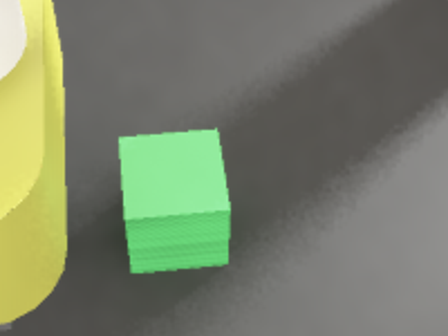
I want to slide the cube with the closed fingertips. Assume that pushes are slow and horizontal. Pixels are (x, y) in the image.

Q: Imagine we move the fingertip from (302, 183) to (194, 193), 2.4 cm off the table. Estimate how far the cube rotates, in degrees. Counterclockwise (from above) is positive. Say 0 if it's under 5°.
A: 0
